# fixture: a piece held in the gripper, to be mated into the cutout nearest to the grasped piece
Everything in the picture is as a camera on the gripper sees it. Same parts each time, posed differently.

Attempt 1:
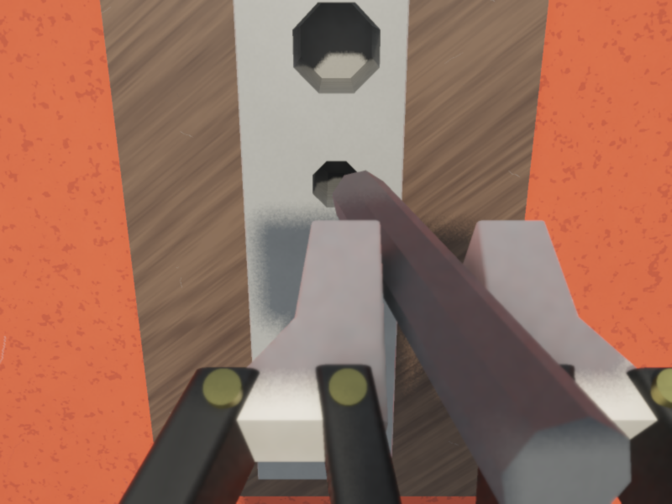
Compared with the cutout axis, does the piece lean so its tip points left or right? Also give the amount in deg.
Left, 9°

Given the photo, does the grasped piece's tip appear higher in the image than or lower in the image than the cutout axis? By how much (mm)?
Higher, 3 mm

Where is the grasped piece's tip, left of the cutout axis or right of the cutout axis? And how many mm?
Right, 5 mm

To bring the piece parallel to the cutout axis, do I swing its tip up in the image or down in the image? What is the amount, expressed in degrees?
0°

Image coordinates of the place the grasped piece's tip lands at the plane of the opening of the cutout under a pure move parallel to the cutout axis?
[356, 174]

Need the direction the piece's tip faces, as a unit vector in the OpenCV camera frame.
[-0.16, -0.34, 0.92]

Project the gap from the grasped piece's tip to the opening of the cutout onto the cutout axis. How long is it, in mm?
Unclear when looking along the axis: probably 12 to 30 mm. A look from the side would help.

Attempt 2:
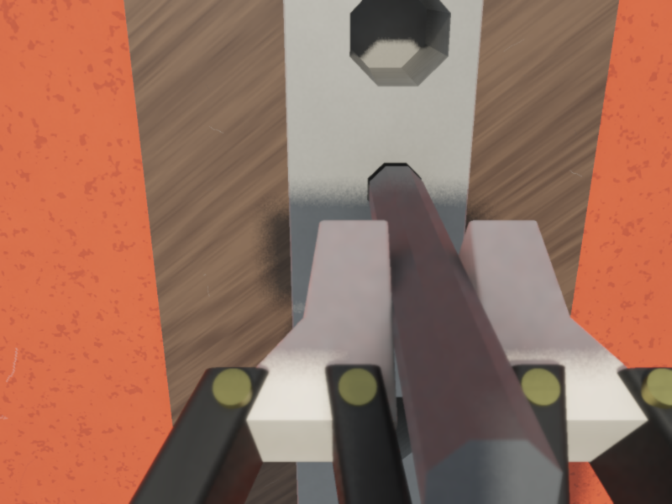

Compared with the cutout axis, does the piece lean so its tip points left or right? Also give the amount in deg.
0°

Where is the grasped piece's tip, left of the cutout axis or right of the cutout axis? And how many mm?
0 mm

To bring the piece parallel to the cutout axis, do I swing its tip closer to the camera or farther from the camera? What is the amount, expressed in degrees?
0°

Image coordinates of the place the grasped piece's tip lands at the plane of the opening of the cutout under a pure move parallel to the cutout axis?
[394, 189]

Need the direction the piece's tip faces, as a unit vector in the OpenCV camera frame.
[0.00, -0.37, 0.93]

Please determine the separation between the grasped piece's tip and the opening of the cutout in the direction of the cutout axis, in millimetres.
3 mm
